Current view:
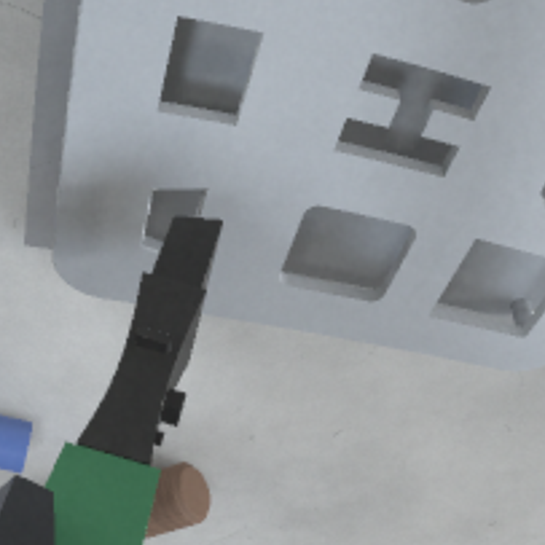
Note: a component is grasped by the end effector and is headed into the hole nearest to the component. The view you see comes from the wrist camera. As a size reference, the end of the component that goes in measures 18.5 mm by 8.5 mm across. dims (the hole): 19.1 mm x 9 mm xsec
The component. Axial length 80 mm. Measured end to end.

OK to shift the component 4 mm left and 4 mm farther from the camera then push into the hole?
No. Tilt the component's back end 11° right, pivoting on its tip. Roll it 2° clockwise, as seen from its back end. Then make that move, and slide it straight in.
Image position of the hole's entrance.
(171, 223)
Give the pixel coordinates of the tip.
(192, 248)
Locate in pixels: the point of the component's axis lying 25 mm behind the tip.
(154, 353)
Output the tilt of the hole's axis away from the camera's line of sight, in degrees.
43
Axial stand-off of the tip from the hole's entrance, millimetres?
10 mm
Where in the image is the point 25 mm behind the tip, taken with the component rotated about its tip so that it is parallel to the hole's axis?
(185, 357)
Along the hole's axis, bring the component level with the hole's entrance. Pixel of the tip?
(194, 211)
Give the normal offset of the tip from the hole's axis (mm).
6
